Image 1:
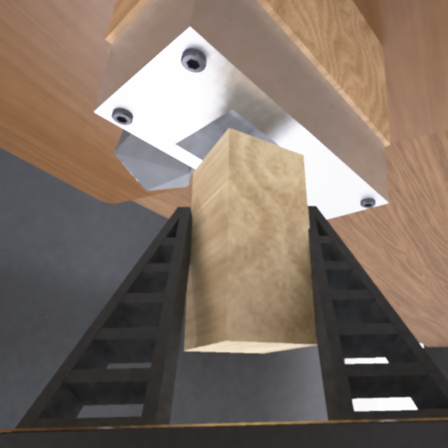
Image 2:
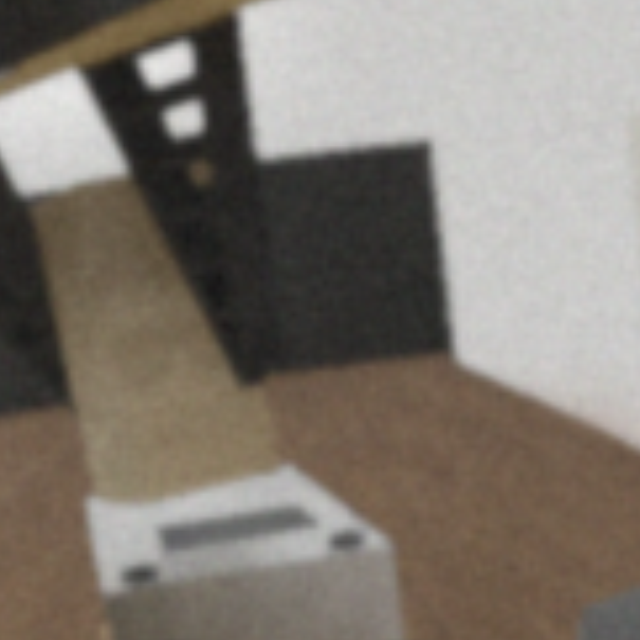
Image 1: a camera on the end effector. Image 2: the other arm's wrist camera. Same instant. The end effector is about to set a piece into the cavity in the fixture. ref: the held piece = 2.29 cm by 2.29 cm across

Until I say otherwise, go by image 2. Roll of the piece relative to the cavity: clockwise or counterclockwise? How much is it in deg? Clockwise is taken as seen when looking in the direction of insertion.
Counterclockwise, 17°
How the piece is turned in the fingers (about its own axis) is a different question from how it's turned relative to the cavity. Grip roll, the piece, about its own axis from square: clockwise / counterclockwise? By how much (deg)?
Clockwise, 30°
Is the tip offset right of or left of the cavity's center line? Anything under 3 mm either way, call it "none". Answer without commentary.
Left
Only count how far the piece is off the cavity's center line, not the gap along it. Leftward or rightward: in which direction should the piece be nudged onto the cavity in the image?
Rightward
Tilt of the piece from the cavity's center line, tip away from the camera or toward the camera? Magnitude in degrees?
Toward, 2°
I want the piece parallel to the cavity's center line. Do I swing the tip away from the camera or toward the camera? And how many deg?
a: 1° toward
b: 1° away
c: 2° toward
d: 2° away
d
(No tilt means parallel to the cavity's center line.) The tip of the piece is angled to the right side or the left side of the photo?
It is angled to the right side.
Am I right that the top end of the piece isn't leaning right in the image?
Yes
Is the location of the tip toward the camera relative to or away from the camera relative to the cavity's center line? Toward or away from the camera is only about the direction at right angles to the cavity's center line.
Toward
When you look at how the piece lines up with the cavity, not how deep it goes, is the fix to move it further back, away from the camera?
Yes
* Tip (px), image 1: [246, 163]
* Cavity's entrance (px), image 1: [232, 149]
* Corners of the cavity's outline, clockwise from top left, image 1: [173, 143], [232, 109], [290, 154], [232, 178]
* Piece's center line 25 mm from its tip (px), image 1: [247, 246]
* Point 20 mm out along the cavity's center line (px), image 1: [226, 209]
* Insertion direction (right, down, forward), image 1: [0.06, -0.93, 0.36]
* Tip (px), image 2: [186, 487]
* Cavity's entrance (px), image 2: [235, 526]
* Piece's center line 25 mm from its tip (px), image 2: [152, 335]
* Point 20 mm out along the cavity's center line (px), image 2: [218, 405]
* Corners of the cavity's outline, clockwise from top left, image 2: [154, 527], [298, 503], [324, 526], [165, 552]
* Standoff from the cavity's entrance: 7.7 mm
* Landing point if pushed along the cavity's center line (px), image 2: [193, 533]
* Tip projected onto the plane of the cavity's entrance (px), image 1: [248, 140]
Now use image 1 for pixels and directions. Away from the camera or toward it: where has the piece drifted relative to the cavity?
Toward it
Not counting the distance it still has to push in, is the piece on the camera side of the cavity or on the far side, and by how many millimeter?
On the camera side, 5.3 mm.
